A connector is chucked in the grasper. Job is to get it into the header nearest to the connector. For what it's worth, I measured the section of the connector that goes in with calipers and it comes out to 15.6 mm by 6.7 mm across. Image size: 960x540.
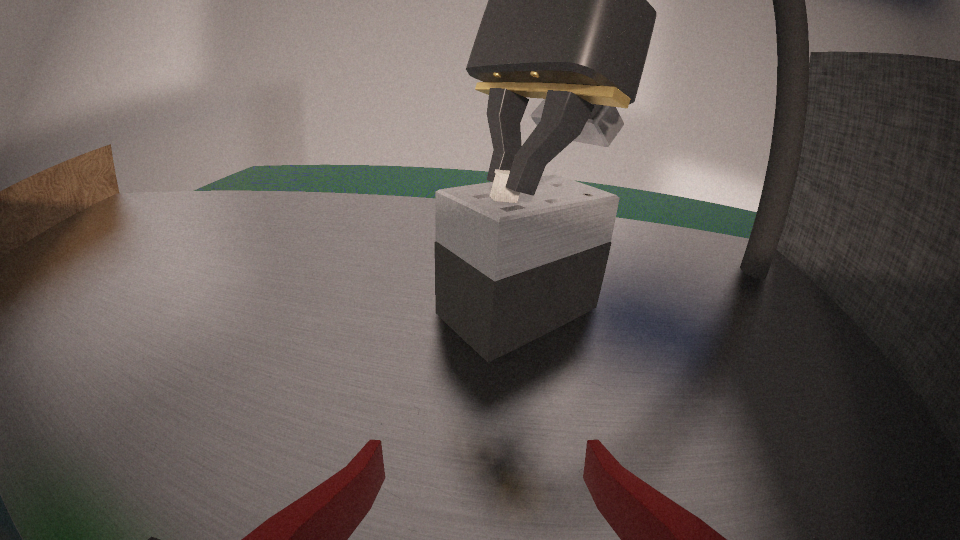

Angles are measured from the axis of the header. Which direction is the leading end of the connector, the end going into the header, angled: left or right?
left
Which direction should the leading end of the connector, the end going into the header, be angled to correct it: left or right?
right
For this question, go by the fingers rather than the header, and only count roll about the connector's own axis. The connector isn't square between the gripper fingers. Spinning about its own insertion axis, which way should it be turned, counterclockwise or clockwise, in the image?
counterclockwise
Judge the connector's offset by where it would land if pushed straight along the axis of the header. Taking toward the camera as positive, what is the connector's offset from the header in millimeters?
6.9 mm
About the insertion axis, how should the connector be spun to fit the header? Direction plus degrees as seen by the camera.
CCW 14°
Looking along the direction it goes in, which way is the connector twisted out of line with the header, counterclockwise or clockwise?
It's twisted 14° clockwise out of line.
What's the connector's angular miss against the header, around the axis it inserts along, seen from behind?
14 degrees clockwise
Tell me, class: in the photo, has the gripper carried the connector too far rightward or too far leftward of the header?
It has carried it too far leftward.
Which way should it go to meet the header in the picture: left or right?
Right
